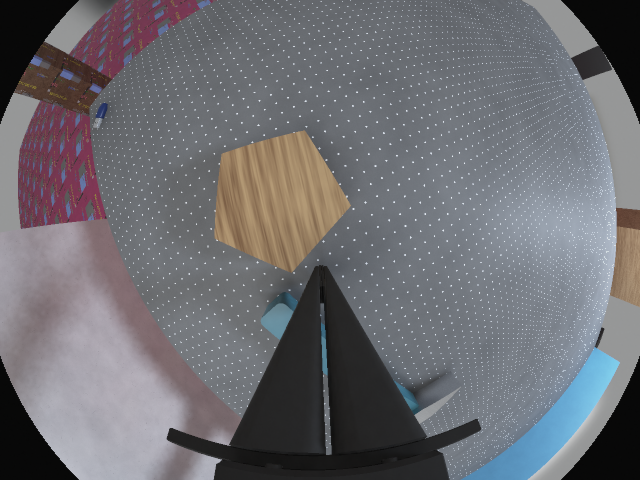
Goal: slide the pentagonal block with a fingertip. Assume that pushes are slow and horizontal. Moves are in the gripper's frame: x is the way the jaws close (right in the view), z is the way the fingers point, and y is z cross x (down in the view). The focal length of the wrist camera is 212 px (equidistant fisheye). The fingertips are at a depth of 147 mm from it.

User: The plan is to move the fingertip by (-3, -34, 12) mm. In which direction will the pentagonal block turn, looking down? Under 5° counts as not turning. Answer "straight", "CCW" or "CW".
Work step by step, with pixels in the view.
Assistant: The push goes from (320, 273) to (317, 221).
In the view, it goes mostly up.
The center of mass is at (277, 200).
The push's line passes right of the center of mass.
Pushing up, right of the center of mass, turns it counterclockwise.
Answer: CCW

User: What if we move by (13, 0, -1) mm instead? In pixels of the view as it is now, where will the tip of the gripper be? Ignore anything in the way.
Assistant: (339, 274)
